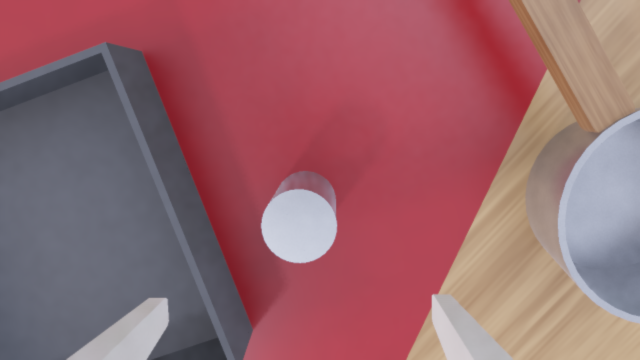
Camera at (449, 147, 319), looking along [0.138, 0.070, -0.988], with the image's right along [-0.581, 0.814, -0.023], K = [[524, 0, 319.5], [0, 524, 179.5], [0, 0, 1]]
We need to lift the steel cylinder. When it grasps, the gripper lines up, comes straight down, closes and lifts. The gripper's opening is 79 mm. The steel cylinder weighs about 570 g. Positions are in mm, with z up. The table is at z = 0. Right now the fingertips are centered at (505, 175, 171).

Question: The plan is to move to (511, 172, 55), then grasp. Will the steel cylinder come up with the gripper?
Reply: Yes.

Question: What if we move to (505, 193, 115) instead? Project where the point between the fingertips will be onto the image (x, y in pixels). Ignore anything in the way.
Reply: (342, 278)

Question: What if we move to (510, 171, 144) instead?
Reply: (287, 280)
